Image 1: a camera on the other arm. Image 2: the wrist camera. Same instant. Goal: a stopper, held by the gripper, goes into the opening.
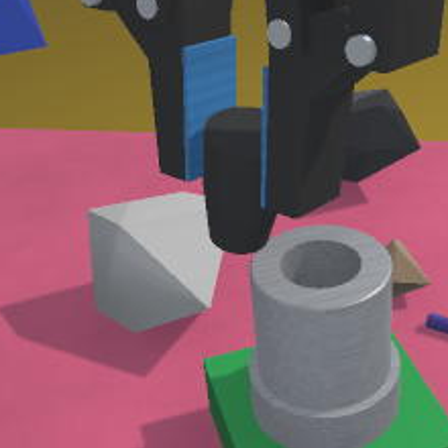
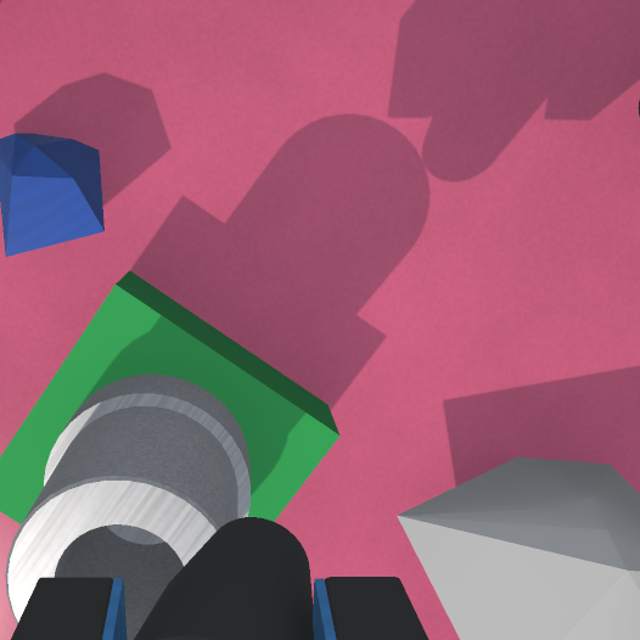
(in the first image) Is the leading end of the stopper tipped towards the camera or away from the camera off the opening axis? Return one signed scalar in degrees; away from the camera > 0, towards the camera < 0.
7
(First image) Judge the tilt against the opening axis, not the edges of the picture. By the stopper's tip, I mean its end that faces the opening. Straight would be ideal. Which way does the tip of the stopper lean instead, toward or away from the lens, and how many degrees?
Away from the lens, 7°
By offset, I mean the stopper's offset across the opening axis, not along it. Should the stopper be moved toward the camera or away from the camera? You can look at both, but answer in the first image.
toward the camera
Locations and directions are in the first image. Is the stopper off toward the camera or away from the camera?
away from the camera
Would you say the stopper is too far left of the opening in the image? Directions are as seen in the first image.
Yes
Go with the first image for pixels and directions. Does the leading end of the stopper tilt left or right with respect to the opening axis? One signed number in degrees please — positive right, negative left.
-9
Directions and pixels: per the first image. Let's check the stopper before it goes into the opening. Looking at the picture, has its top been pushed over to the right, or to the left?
Right
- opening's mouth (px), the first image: (320, 263)
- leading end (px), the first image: (239, 234)
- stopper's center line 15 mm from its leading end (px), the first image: (245, 174)
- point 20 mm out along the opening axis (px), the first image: (317, 175)
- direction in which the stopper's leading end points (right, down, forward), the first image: [-0.14, 0.77, 0.62]
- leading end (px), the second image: (256, 566)
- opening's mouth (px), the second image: (120, 587)
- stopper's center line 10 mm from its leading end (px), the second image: (238, 619)
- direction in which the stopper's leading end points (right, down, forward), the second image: [0.24, -0.19, 0.95]
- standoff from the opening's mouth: 4.0 mm
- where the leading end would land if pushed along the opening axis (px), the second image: (255, 548)
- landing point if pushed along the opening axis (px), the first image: (240, 250)
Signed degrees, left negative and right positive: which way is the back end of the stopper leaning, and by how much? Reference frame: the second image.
-12°
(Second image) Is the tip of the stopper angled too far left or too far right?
Too far right
